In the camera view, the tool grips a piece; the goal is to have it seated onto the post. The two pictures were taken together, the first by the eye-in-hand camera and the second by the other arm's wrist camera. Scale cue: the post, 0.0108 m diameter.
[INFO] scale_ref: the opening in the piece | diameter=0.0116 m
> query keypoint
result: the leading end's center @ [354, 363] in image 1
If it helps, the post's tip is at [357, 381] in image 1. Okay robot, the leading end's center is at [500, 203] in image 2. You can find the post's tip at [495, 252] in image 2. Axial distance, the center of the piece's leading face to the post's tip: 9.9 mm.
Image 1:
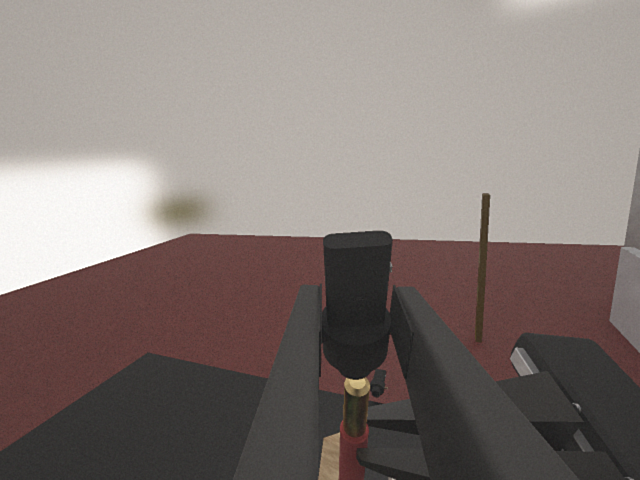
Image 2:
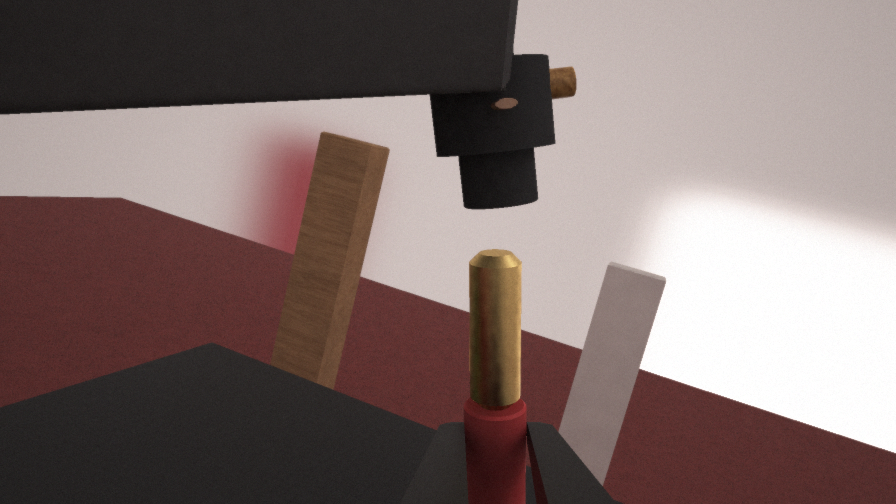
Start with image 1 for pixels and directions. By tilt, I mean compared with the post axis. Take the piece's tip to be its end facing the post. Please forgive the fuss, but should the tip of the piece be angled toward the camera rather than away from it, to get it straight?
Yes
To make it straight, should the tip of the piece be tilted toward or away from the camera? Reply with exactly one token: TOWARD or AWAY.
TOWARD
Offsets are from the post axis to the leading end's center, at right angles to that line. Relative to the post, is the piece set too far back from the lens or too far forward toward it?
Too far back from the lens, 1 mm.
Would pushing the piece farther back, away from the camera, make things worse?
Yes
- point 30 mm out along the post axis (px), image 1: [360, 329]
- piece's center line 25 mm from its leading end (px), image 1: [355, 322]
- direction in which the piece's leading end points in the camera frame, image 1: [0.05, 0.83, 0.56]
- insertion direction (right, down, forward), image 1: [0.02, 0.88, 0.48]
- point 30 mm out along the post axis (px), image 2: [495, 101]
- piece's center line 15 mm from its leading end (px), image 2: [493, 128]
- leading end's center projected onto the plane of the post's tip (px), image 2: [500, 251]
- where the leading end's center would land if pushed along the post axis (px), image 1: [353, 379]
